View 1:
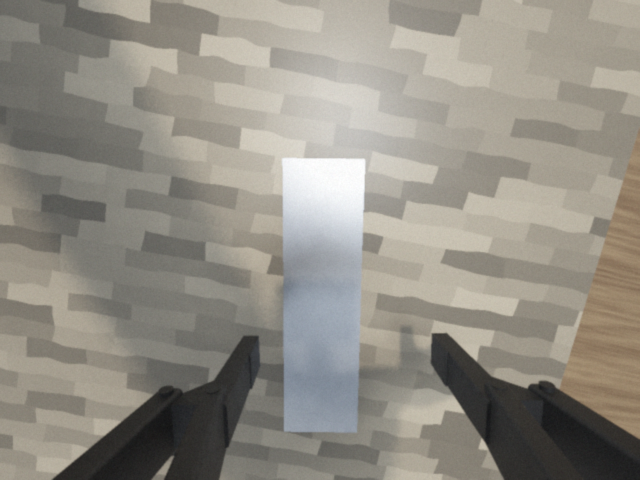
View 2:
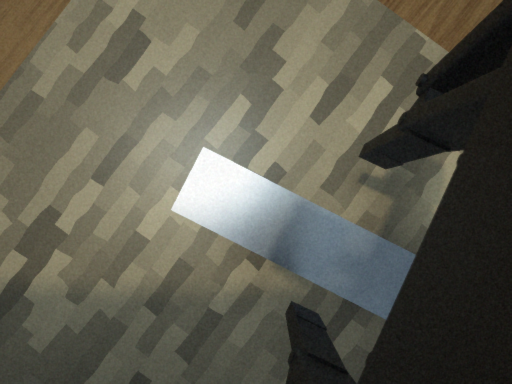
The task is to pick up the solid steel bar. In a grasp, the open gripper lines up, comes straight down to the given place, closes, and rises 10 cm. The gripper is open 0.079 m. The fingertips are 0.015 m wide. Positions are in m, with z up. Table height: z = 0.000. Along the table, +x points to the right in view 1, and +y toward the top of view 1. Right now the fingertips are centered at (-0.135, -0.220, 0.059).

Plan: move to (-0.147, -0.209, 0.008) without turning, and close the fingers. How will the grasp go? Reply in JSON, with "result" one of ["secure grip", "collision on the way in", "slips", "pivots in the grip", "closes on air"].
{"result": "secure grip"}

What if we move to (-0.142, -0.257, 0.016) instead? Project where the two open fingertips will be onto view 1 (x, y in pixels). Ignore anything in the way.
(262, 374) and (393, 372)

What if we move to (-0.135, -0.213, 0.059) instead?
(259, 336) and (431, 333)
